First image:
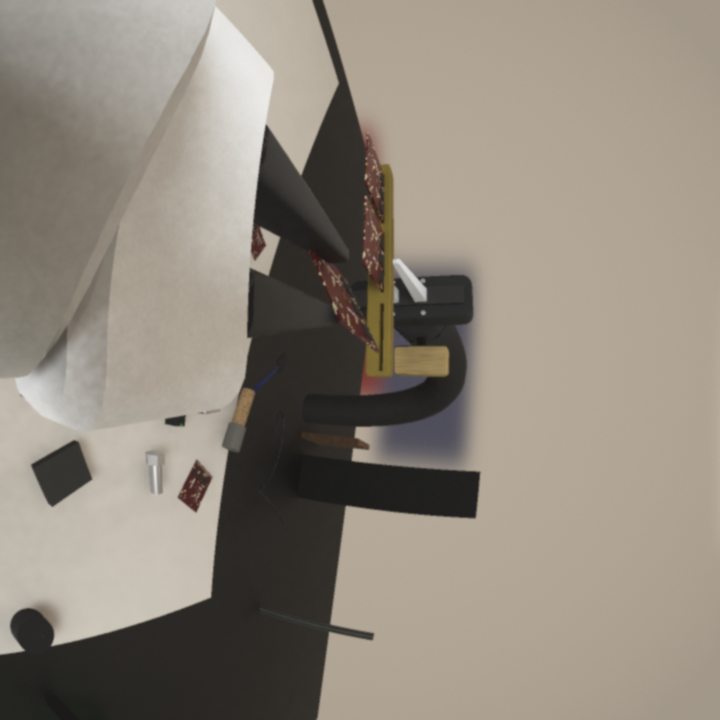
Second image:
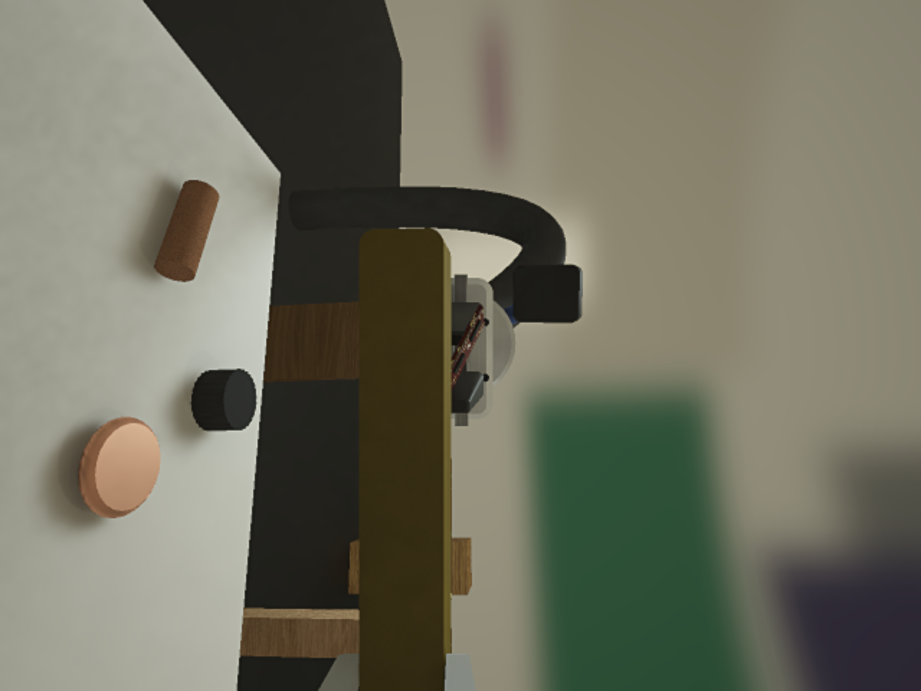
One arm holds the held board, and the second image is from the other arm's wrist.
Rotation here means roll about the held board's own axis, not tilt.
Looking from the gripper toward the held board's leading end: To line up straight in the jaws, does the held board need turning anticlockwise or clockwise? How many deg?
clockwise, 27°

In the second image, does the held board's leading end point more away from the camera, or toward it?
toward

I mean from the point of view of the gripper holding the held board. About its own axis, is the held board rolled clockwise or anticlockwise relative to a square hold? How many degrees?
anticlockwise, 27°
